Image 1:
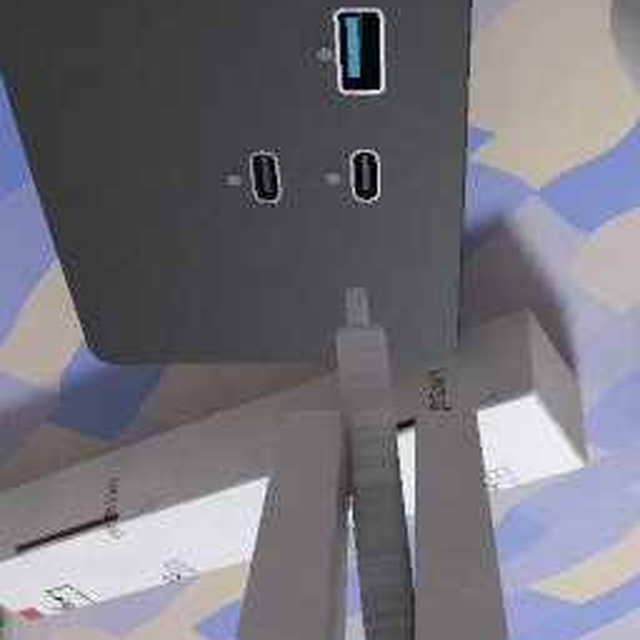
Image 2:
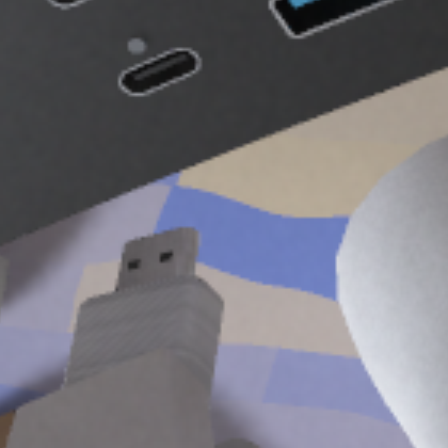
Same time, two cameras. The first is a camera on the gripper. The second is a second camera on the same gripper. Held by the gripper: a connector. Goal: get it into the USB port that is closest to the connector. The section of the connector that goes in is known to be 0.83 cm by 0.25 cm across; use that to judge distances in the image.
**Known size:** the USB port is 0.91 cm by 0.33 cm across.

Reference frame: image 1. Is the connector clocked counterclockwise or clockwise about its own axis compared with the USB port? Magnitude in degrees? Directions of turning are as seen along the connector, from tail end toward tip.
0°
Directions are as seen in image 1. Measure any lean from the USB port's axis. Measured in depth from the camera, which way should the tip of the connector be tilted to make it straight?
Away from the camera
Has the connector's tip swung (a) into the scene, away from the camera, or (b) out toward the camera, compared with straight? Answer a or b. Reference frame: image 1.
b
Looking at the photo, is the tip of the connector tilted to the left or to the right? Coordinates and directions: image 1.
To the left.
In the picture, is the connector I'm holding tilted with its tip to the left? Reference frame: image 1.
Yes
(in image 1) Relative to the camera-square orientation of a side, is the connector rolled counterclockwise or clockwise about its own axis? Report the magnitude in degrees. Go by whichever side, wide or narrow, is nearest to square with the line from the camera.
clockwise, 1°
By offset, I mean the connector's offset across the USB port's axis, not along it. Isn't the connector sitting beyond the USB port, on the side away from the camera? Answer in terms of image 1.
No
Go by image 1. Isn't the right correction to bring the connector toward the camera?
No
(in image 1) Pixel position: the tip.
x=356, y=304
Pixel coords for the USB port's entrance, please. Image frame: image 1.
x=365, y=175
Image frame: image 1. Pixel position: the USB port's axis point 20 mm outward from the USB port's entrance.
x=360, y=279
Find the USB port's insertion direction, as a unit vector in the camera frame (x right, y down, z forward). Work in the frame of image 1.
[0.00, -0.85, 0.53]
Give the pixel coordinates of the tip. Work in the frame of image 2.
x=162, y=239
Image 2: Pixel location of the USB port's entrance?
x=159, y=71
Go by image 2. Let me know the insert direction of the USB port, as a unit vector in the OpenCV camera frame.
[0.06, -0.82, 0.56]
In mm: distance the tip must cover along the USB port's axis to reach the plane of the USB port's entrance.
27.2 mm
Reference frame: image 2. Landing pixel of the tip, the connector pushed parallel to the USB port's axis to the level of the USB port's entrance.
x=183, y=60
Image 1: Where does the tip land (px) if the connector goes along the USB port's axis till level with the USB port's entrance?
x=363, y=159
